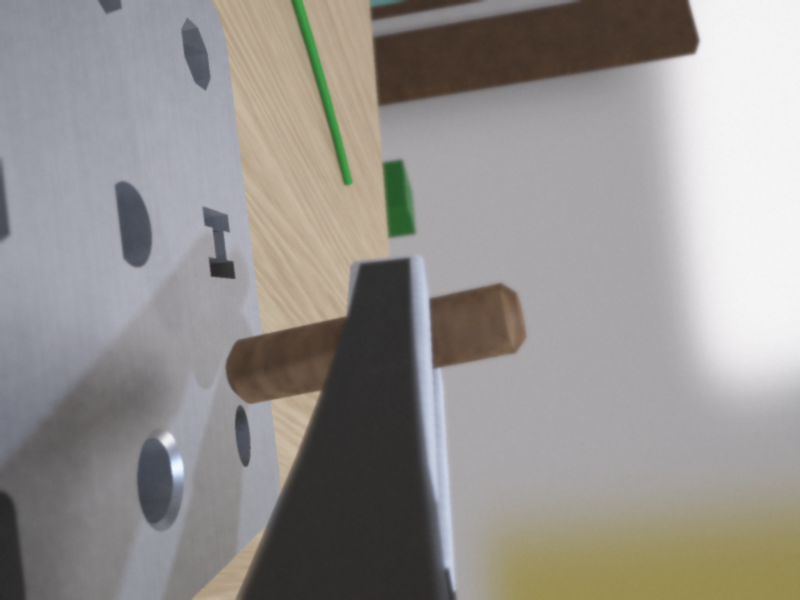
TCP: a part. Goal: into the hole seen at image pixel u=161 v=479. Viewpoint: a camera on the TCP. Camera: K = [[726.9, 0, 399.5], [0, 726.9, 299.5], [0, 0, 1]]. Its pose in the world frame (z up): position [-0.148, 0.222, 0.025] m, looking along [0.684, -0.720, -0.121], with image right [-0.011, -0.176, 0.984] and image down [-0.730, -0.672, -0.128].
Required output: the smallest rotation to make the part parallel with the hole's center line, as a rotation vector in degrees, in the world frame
[8, 1, 0]
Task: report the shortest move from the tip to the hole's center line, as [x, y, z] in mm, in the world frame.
[-16.9, 1.6, 0.0]
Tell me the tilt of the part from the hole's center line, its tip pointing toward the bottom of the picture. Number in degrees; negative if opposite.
4
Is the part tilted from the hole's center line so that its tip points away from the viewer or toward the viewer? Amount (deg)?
Away, 8 degrees
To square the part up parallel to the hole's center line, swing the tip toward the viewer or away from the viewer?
Toward
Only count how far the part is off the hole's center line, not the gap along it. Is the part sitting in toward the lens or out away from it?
out
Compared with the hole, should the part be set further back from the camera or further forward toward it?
Further forward
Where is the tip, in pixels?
(236, 373)
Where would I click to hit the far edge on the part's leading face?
(246, 373)
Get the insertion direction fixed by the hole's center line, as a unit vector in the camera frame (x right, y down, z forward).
[-0.98, 0.13, 0.12]
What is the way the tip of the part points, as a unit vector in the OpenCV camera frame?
[-0.95, 0.21, 0.24]
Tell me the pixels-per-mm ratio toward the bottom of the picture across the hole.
8.1
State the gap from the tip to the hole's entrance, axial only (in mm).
6.8 mm
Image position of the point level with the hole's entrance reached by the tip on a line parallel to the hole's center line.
(191, 378)
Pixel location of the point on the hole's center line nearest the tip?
(212, 473)
